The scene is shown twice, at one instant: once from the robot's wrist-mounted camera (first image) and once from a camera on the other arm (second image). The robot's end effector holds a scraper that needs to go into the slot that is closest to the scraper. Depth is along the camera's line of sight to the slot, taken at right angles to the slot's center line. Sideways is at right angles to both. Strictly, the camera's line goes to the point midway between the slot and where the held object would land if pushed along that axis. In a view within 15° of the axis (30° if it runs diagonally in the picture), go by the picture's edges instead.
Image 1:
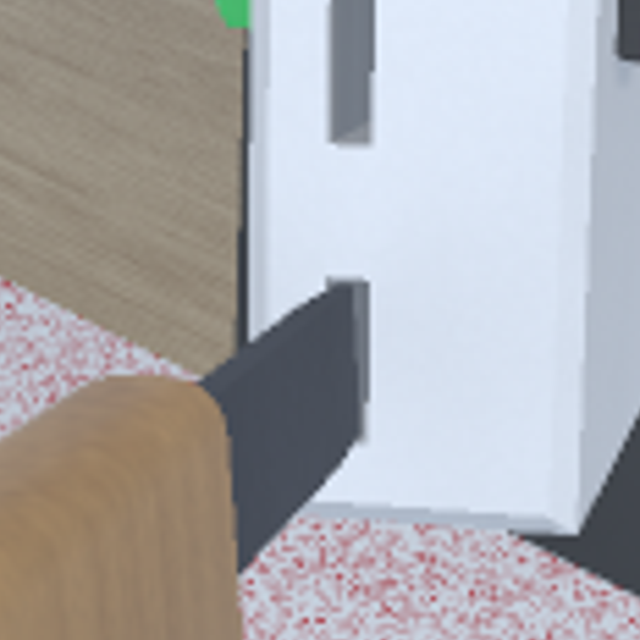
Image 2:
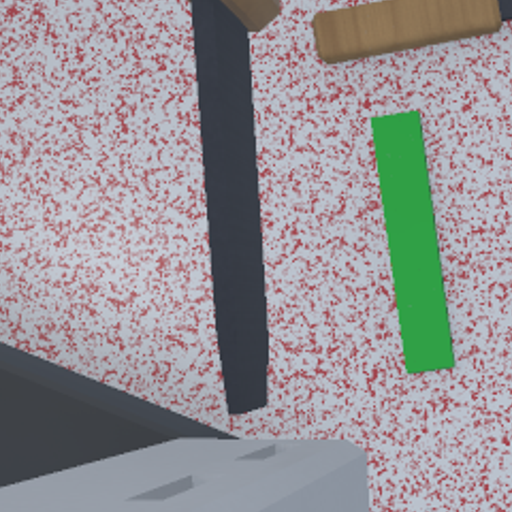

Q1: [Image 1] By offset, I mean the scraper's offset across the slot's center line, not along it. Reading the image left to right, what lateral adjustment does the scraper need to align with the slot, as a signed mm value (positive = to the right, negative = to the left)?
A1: -1.4 mm
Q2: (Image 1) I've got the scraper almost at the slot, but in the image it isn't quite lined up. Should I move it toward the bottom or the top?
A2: bottom
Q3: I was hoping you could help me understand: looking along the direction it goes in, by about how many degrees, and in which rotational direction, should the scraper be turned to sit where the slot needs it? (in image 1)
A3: 4° clockwise
